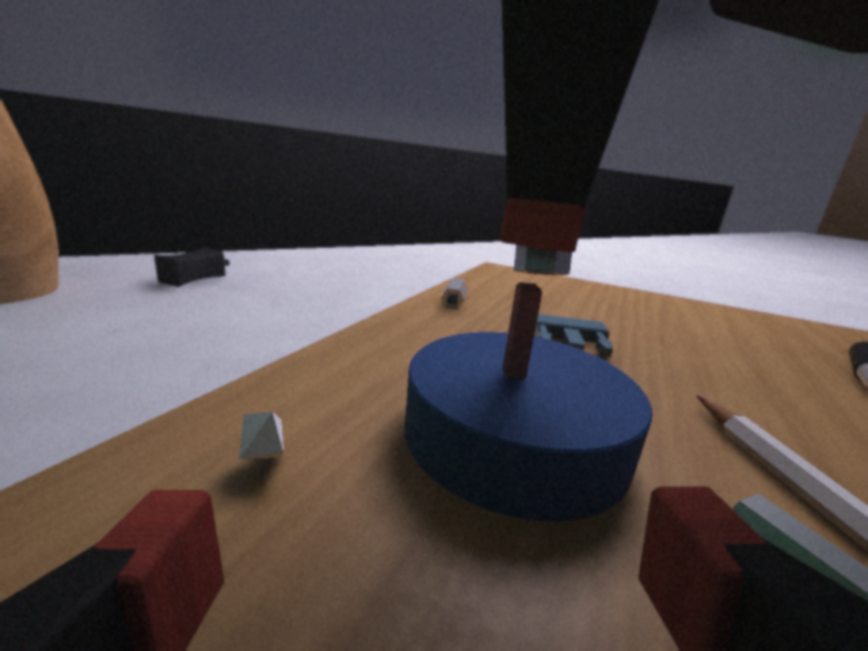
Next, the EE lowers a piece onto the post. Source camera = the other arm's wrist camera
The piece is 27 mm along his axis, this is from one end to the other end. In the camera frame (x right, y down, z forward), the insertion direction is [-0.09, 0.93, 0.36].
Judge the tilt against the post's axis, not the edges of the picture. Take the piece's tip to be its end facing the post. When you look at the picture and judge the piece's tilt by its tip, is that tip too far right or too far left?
The tip is too far right.
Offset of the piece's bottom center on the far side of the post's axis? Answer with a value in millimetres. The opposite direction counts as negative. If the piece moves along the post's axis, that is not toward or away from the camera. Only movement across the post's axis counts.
-5
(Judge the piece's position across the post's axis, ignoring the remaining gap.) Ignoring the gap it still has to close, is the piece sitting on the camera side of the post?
Yes
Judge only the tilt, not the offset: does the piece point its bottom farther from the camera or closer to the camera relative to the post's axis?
Closer
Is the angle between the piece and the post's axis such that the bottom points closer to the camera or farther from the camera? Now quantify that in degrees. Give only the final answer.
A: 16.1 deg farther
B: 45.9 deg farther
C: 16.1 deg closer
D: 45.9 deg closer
C
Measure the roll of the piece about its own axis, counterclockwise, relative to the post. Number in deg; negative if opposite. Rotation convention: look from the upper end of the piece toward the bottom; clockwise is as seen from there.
-23.2
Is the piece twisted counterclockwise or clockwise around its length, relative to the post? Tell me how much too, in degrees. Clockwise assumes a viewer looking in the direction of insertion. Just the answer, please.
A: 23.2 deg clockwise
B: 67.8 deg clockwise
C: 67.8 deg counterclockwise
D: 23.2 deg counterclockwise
A
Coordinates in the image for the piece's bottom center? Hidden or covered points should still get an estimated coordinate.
(541, 273)
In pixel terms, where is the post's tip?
(529, 284)
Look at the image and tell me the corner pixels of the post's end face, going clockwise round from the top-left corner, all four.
(518, 281), (535, 282), (541, 287), (523, 286)
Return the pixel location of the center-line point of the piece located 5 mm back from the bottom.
(543, 254)
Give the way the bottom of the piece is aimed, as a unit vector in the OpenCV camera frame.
[-0.09, 0.99, 0.07]
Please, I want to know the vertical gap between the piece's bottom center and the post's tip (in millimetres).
5 mm
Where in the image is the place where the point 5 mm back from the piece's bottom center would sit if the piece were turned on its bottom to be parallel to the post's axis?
(544, 254)
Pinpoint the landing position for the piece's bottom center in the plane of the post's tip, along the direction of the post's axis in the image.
(537, 290)
